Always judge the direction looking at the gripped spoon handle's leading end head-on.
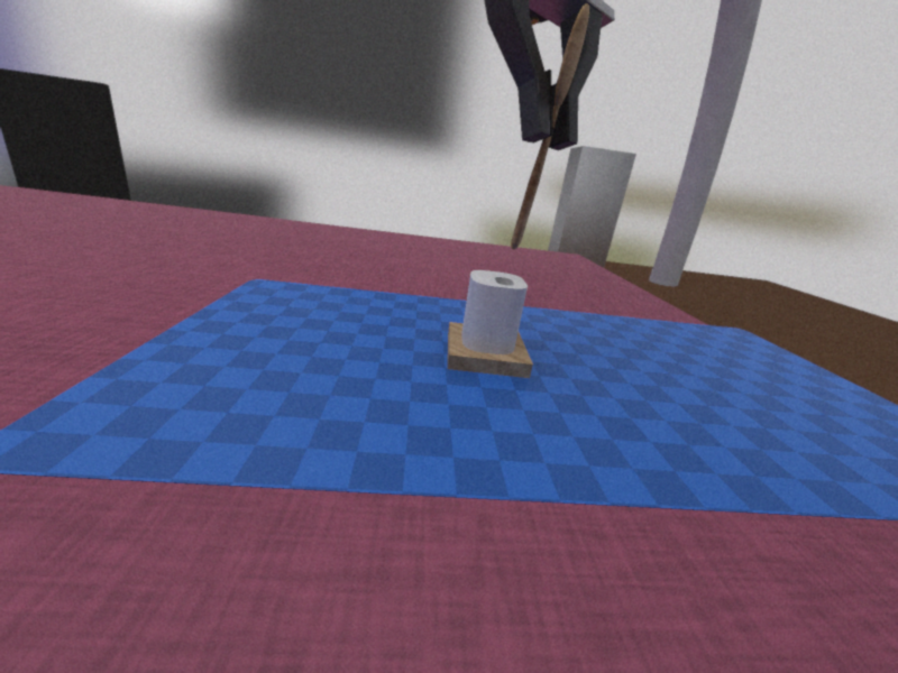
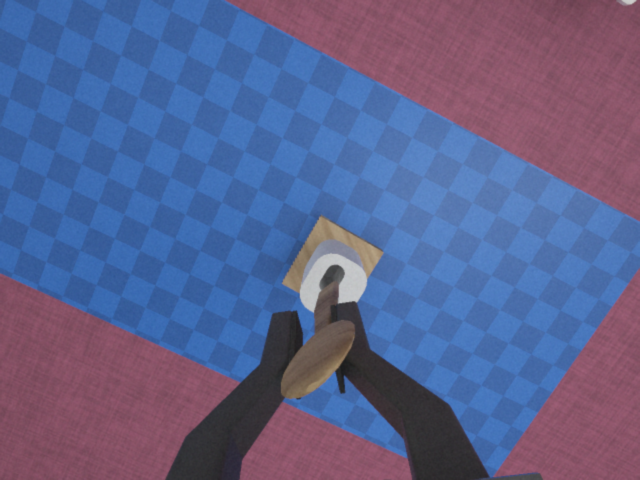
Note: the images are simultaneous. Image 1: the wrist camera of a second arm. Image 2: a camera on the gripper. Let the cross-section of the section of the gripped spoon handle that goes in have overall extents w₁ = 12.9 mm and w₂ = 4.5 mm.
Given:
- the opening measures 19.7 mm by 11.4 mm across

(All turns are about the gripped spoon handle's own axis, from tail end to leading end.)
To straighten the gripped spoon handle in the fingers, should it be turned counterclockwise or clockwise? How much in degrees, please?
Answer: Counterclockwise, 28.7°

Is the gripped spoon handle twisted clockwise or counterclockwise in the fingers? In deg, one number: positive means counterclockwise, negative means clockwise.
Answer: -28.7
